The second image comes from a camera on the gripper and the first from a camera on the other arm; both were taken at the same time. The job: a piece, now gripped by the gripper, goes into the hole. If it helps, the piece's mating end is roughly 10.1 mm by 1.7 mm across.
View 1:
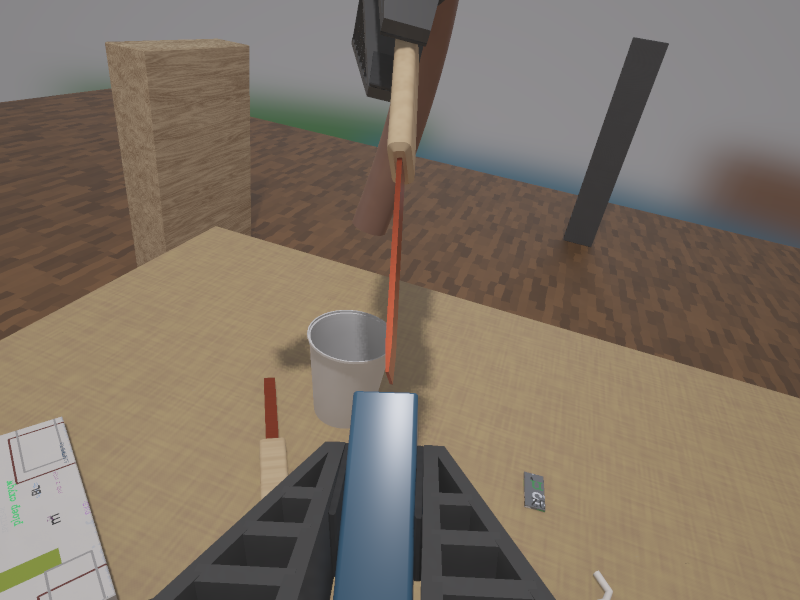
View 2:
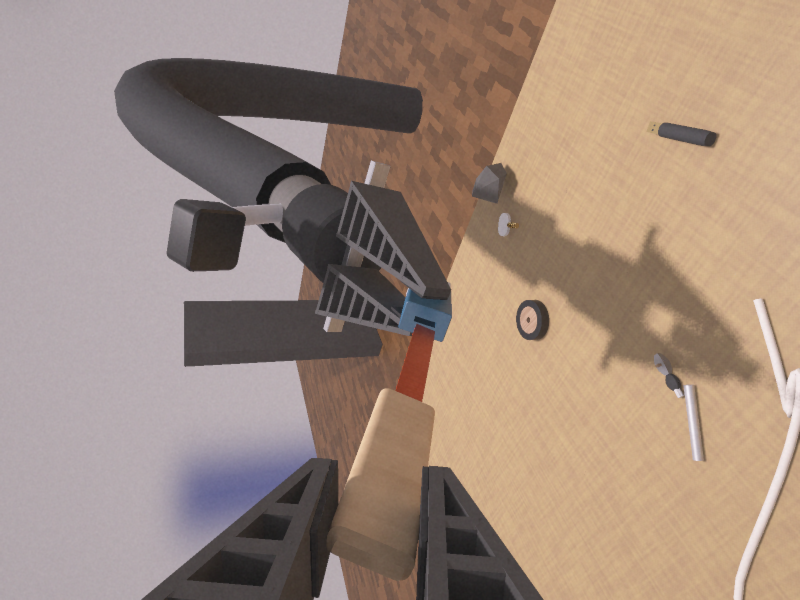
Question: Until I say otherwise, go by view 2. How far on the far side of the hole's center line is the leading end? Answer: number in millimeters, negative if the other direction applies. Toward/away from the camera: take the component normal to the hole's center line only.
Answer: -0.1
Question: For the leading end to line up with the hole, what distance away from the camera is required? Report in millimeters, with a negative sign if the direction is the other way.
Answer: +0.1
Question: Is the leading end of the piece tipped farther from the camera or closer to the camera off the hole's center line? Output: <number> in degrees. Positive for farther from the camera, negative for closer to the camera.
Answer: +1
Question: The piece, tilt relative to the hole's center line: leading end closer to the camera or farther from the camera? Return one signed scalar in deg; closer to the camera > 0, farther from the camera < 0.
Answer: -1
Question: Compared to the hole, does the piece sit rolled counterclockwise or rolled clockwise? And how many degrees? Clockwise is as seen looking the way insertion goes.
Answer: Clockwise, 4 degrees
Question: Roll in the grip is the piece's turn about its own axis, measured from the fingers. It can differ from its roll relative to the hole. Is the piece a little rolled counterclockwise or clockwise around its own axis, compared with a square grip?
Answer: Clockwise
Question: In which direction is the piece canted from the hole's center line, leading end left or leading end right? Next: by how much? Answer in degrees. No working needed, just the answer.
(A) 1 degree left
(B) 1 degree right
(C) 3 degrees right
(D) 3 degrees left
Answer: C
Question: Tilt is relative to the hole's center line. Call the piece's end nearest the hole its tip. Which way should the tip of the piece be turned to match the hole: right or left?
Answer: Left
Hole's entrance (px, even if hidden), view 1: (388, 408)
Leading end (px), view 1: (389, 378)
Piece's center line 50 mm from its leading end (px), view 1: (397, 227)
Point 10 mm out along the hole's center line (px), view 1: (390, 372)
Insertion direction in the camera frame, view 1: [-0.05, 0.85, -0.52]
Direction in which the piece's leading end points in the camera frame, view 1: [-0.04, 0.88, -0.47]
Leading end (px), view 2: (425, 328)
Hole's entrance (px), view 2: (425, 321)
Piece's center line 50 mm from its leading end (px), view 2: (414, 372)
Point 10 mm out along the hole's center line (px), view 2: (424, 329)
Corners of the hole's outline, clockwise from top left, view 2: (415, 315), (436, 322), (434, 328), (413, 321)
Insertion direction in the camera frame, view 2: [0.09, -0.31, 0.95]
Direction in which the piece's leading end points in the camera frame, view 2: [0.13, -0.30, 0.95]
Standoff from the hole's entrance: 8.4 mm
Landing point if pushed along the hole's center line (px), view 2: (426, 321)
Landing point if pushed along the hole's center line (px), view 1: (387, 408)
